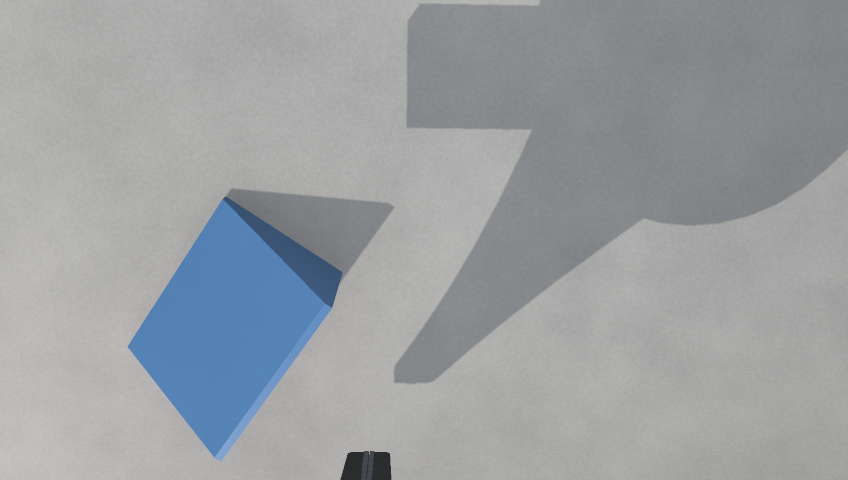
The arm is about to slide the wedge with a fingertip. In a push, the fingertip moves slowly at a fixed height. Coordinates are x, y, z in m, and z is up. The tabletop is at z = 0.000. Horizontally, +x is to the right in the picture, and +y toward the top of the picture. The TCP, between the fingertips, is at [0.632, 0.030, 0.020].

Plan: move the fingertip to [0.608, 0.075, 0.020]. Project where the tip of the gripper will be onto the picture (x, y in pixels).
[267, 300]

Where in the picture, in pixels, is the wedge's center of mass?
[243, 330]

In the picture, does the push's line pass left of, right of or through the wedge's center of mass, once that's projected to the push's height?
Right of it

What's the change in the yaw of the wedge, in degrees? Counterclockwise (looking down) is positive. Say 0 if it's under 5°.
34
